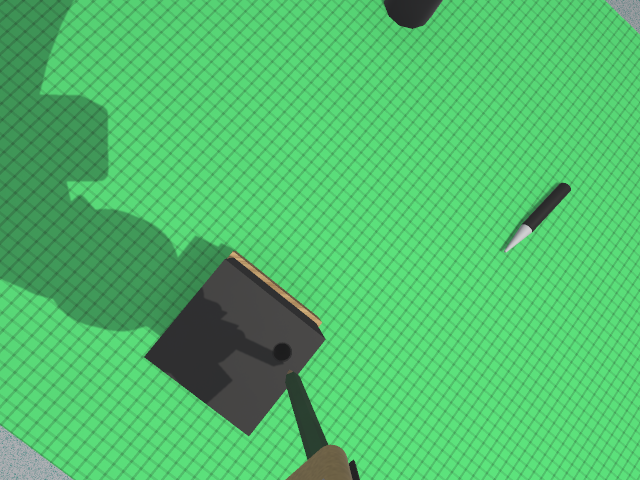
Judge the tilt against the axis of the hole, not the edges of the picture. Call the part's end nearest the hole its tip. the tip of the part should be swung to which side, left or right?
right

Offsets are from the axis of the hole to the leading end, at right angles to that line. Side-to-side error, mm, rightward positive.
3.5 mm

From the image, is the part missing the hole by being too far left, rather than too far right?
No

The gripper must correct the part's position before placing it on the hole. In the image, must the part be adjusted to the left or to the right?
To the left

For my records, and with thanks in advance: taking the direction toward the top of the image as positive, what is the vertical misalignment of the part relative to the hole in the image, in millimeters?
-7.2 mm

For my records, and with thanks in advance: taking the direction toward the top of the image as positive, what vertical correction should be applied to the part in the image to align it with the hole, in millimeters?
+7.2 mm

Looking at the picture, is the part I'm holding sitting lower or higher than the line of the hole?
lower
